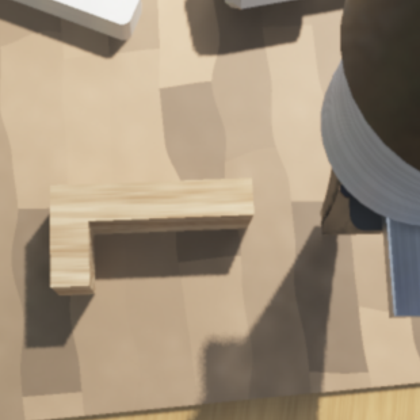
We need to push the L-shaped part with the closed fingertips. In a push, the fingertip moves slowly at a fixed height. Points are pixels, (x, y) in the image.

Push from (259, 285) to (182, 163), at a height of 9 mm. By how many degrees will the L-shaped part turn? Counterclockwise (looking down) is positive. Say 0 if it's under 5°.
41
